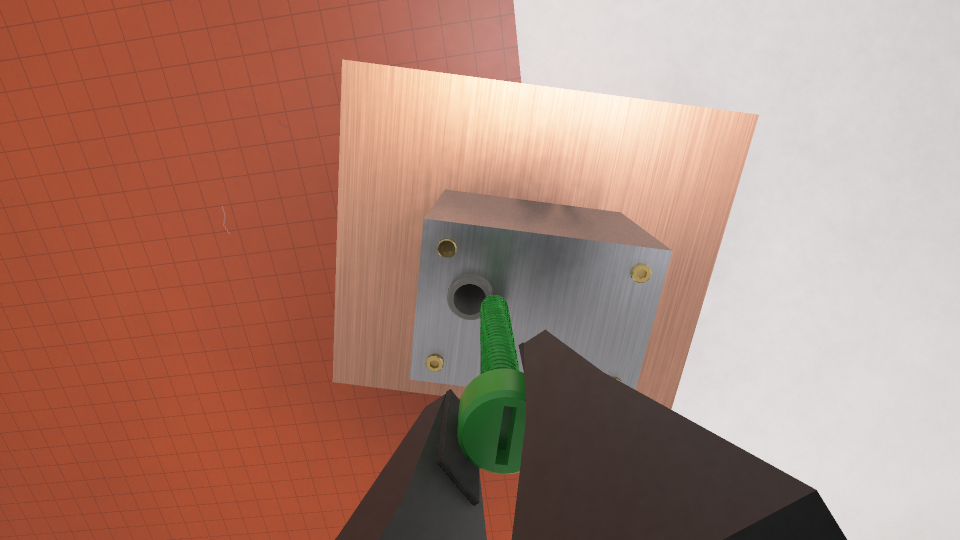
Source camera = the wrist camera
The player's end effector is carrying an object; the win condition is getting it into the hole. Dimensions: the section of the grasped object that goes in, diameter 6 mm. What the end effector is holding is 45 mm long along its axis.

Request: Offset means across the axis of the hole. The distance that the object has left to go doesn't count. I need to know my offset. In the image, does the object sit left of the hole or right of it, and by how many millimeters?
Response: Right of it, 5.3 mm
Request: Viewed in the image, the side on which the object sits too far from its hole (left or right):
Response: Right
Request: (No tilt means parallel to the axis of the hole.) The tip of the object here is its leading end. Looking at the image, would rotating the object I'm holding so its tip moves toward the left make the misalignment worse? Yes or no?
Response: Yes
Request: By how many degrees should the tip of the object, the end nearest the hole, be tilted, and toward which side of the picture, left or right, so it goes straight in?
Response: 2° to the right
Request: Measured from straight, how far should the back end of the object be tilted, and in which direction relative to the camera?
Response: 4°, away from the camera
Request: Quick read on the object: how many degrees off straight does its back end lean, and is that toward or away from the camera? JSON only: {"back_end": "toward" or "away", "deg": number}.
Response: {"back_end": "toward", "deg": 4}
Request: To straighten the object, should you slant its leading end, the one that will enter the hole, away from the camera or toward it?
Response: toward
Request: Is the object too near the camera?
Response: No
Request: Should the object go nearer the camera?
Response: Yes
